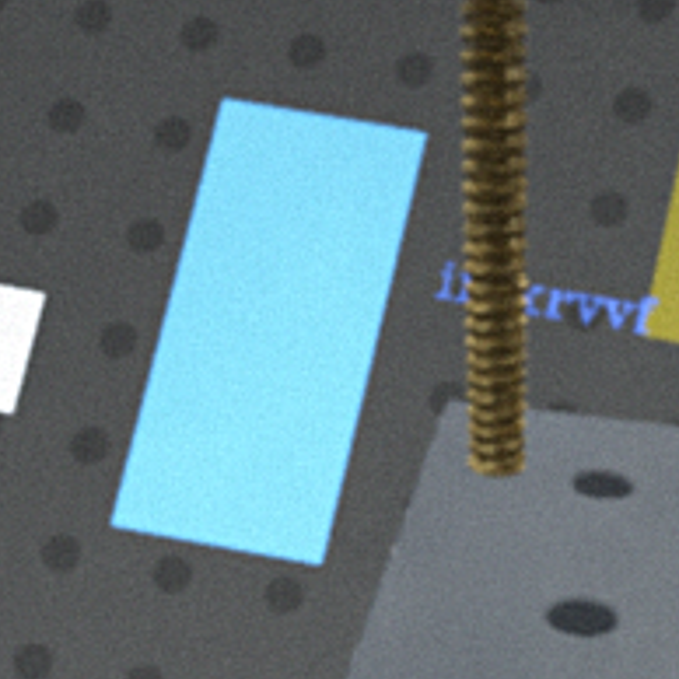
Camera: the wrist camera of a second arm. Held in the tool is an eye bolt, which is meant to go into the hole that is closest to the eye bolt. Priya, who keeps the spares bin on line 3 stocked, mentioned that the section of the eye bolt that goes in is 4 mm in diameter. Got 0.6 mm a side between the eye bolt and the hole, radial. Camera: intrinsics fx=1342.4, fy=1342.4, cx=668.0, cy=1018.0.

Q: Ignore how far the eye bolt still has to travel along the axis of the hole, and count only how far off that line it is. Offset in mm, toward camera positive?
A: -2 mm
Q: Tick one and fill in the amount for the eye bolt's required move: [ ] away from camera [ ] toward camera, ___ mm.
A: Toward camera, 2 mm
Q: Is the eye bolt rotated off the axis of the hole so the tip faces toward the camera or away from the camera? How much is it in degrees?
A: toward, 3°
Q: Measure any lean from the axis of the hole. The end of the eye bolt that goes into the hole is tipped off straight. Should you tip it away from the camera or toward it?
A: away
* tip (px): (496, 467)
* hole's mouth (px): (582, 615)
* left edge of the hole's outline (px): (546, 613)
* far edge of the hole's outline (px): (581, 597)
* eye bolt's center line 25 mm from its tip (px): (494, 9)
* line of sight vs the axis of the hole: 60°
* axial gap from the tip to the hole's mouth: 10 mm
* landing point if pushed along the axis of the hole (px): (496, 597)
